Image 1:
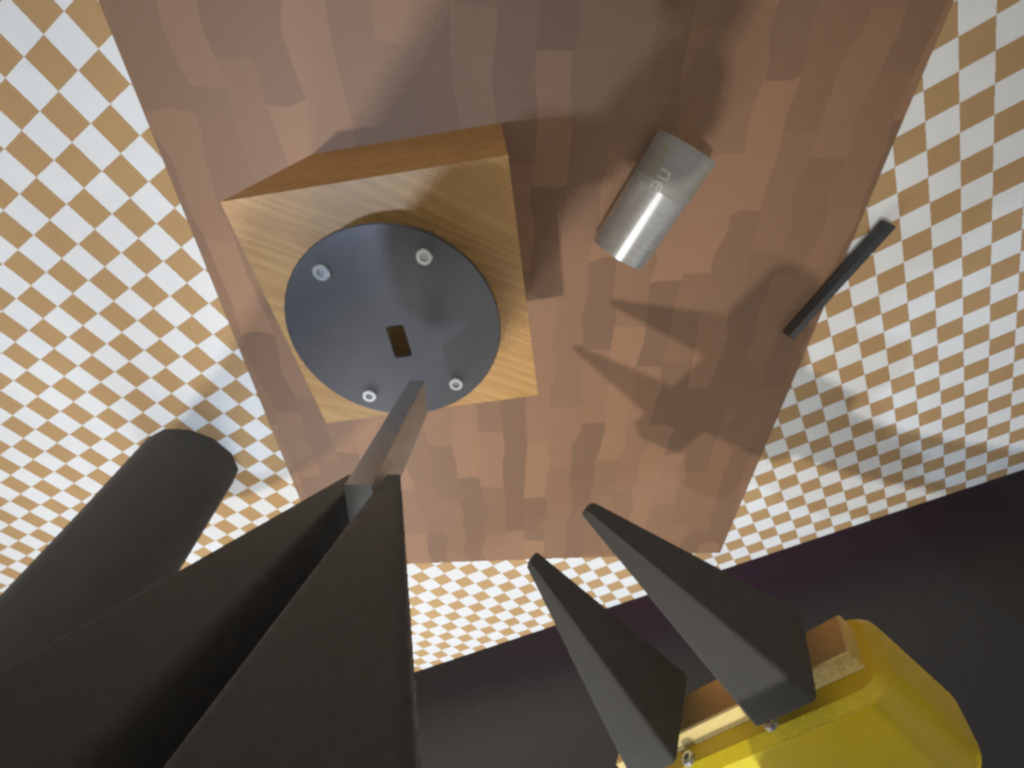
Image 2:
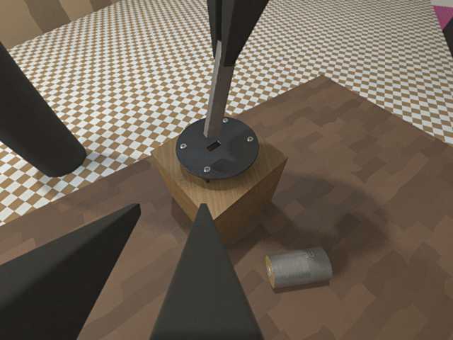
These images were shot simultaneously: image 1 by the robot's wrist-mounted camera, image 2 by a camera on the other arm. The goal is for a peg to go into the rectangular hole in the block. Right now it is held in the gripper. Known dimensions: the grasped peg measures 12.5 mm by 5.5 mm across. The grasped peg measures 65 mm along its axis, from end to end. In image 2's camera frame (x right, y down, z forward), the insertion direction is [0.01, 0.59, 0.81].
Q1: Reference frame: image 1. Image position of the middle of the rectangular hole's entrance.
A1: (399, 341)

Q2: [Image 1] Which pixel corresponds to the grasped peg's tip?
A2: (418, 397)

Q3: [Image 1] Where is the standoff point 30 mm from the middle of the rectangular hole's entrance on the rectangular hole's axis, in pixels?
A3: (384, 387)

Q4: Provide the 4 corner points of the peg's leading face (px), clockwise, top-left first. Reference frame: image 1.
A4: (408, 380), (425, 380), (427, 414), (411, 414)

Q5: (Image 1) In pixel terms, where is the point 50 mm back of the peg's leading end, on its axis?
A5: (380, 473)

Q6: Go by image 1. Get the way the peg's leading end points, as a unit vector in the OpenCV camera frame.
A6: [0.00, -0.33, 0.94]

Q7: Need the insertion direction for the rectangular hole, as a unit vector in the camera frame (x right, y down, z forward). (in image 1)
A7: [-0.03, -0.58, 0.82]

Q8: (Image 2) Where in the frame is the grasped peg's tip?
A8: (211, 134)

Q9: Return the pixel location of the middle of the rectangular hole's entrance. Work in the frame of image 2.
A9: (213, 146)

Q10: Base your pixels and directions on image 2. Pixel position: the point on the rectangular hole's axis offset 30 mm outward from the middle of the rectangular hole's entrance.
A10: (211, 121)

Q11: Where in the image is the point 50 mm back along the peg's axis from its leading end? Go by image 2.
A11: (223, 69)

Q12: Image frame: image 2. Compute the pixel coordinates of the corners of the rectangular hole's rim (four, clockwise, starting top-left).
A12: (206, 147), (217, 140), (221, 144), (210, 151)

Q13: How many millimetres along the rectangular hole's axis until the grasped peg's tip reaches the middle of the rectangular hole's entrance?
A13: 28 mm

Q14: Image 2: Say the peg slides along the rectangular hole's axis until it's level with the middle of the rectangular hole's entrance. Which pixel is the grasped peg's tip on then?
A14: (213, 155)

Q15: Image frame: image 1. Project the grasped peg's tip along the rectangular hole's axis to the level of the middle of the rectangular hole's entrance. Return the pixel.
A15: (427, 355)

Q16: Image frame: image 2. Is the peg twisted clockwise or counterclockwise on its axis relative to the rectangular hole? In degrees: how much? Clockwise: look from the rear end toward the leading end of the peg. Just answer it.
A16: Clockwise, 8.4 degrees

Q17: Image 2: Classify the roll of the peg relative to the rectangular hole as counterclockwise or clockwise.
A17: Clockwise

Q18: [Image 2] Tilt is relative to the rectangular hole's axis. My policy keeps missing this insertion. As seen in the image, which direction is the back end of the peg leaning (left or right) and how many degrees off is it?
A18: Right, 13.3 degrees

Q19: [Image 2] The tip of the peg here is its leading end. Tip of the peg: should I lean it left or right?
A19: Right.

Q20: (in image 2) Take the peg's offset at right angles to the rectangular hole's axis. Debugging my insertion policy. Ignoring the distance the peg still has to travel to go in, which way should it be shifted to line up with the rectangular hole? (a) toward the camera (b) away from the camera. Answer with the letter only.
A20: b

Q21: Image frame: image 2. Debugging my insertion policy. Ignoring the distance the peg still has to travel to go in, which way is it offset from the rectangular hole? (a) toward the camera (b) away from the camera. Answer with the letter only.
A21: a

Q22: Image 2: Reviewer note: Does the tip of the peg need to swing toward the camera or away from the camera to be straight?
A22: The tip needs to swing 9.0° away from the camera.

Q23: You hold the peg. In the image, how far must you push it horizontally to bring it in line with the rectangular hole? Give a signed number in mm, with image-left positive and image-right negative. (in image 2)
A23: -1 mm

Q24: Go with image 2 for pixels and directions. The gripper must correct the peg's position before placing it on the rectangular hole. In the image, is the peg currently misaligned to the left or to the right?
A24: To the left

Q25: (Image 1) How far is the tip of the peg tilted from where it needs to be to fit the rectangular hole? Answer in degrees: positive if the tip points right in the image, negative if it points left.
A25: +6.7°

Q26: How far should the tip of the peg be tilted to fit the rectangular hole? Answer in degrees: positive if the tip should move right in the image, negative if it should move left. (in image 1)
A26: -6.7°

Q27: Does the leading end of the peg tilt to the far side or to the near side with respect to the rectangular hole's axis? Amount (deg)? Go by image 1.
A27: Far side, 14.6 degrees

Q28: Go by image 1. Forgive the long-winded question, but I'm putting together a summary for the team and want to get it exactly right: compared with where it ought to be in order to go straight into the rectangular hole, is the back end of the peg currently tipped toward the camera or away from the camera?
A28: Toward
